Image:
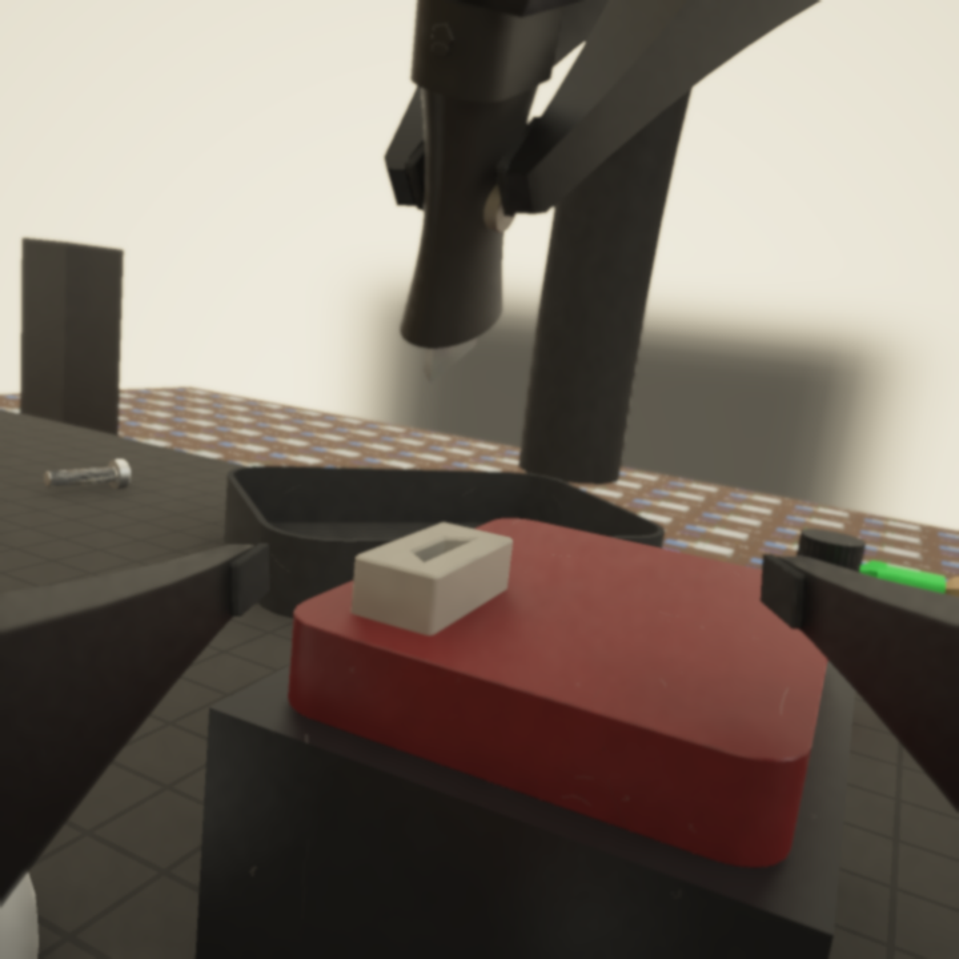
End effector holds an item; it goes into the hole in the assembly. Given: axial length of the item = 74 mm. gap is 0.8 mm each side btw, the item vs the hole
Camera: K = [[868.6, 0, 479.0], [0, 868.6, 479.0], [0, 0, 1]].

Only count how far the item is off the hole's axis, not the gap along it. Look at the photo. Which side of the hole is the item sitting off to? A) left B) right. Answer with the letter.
A
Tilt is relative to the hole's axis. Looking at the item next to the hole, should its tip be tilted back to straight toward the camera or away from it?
Its tip should be tilted back toward the camera.
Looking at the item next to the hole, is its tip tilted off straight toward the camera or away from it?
Its tip is tilted off away from the camera.
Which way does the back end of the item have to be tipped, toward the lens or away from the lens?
Away from the lens
